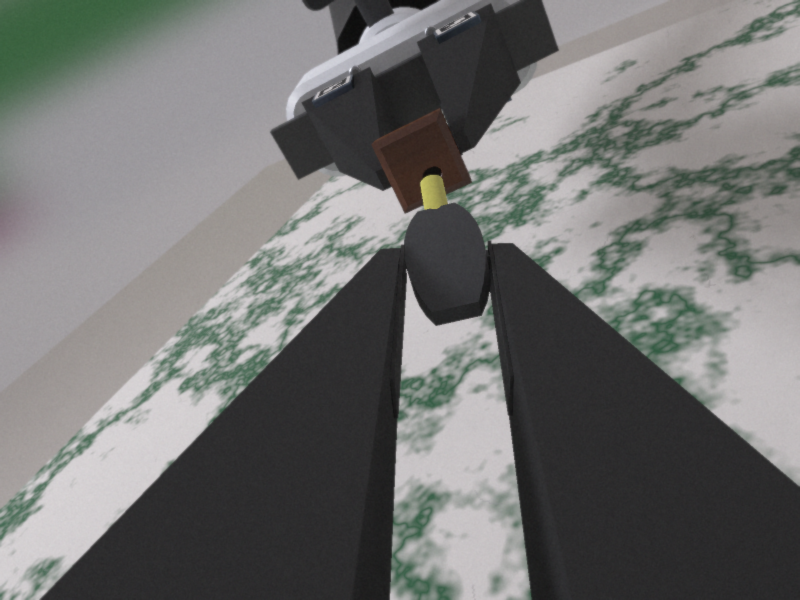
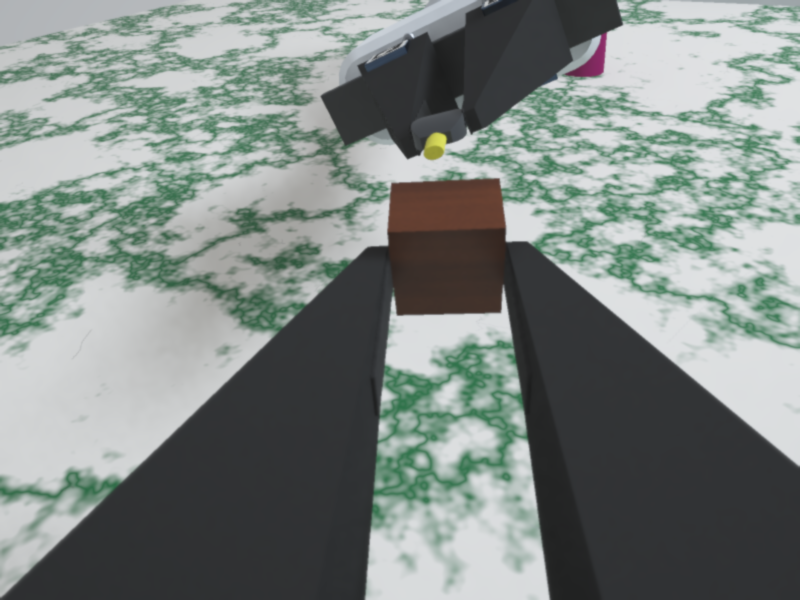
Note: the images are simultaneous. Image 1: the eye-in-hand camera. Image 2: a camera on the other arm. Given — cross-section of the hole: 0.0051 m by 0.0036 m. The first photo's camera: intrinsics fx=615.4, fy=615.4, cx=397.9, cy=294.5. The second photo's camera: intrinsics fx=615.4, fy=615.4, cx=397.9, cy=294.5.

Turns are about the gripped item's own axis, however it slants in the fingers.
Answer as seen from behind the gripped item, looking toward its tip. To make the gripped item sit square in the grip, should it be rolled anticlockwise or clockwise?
Clockwise
